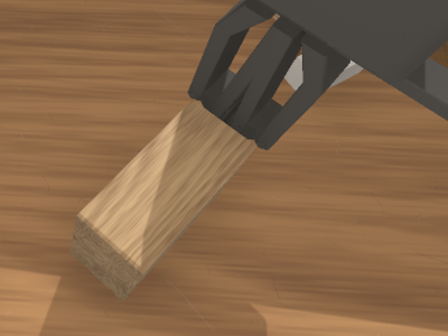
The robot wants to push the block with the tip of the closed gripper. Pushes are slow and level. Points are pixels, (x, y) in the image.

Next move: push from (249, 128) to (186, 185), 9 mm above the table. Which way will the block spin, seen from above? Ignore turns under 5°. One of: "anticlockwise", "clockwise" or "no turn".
no turn
